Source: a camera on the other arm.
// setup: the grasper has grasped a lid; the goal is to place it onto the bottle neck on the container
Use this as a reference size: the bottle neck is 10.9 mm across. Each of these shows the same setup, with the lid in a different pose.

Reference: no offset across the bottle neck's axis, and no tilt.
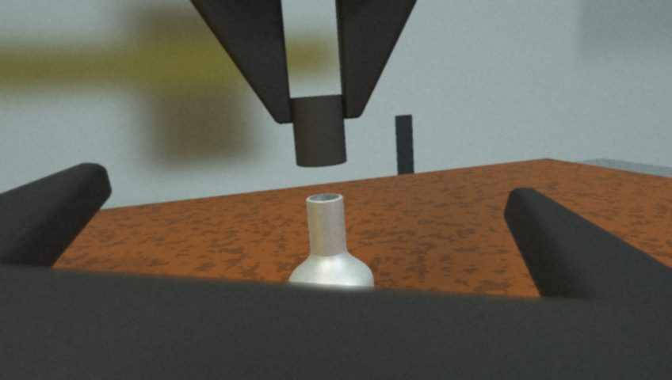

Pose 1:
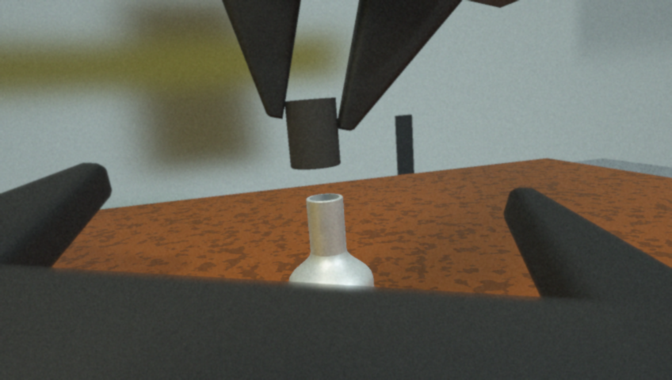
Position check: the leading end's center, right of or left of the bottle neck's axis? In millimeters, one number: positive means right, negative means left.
-1.8

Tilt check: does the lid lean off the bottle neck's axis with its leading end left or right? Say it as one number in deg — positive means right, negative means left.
0

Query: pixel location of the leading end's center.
x=315, y=165

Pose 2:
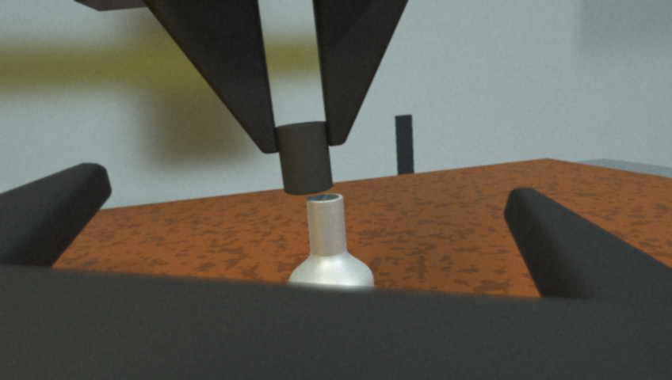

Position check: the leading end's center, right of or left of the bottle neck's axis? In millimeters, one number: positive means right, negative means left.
-4.4

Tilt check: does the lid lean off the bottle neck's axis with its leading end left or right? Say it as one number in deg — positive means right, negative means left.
+2

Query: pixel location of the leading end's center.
x=308, y=188

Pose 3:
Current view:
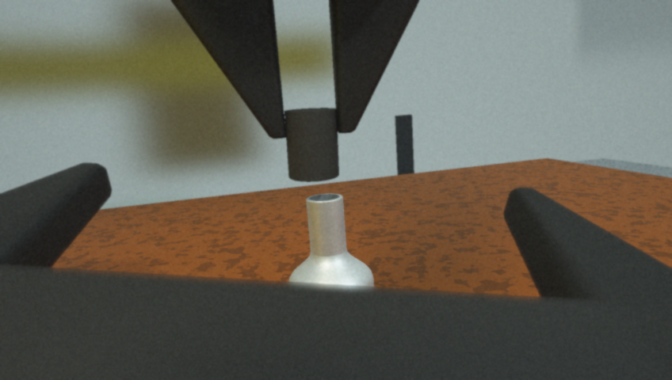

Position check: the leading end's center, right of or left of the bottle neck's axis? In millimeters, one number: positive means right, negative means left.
-2.5

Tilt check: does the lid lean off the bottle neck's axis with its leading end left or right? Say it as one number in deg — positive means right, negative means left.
-2

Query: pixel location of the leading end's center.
x=314, y=176

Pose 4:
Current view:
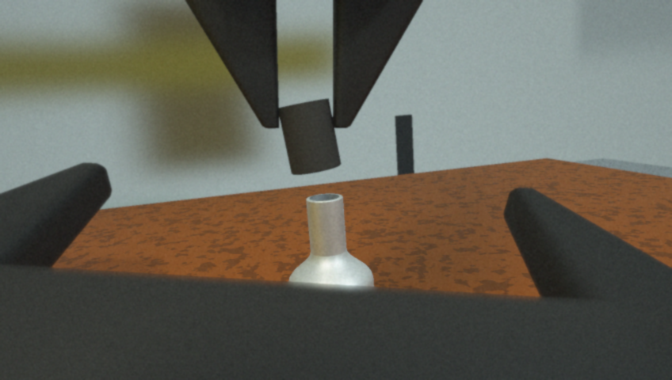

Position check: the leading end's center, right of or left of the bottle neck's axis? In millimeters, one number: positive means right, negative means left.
-1.6

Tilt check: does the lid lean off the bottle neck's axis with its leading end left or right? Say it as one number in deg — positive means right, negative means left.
+7

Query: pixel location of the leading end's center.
x=316, y=169

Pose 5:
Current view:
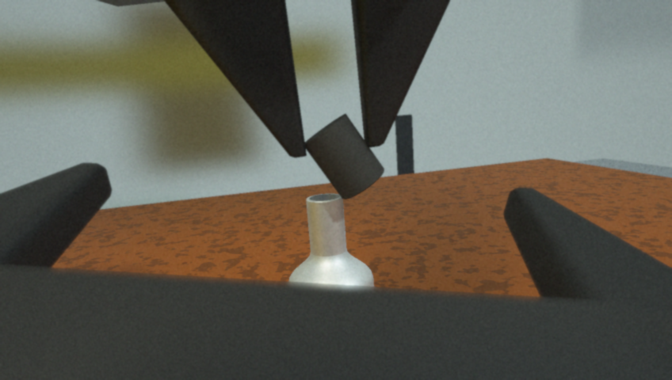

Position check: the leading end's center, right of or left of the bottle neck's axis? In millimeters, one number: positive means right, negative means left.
+11.6

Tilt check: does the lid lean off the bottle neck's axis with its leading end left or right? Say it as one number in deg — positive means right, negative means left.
+31

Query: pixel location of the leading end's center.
x=363, y=184

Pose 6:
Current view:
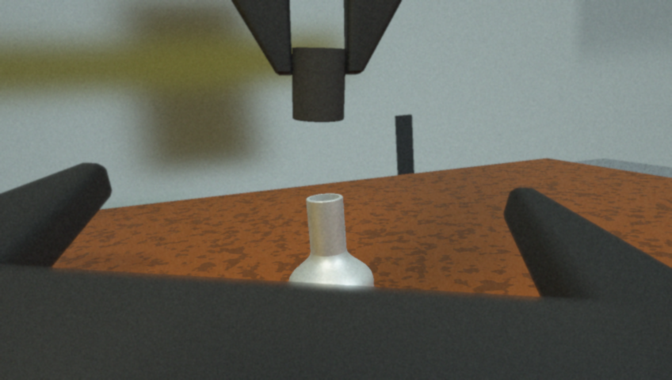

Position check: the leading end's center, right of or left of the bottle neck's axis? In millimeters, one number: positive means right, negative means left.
0.0

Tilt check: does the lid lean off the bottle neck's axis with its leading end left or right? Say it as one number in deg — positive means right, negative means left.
-5

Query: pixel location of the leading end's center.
x=318, y=119
